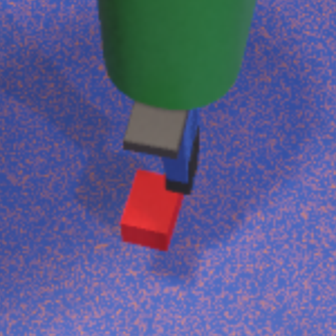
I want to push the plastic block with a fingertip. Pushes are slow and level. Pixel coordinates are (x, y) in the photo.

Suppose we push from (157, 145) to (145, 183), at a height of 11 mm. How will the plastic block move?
It slides, and turns counterclockwise by about 10° (seen from above).

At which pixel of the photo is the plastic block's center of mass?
(152, 210)

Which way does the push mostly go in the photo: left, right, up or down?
down
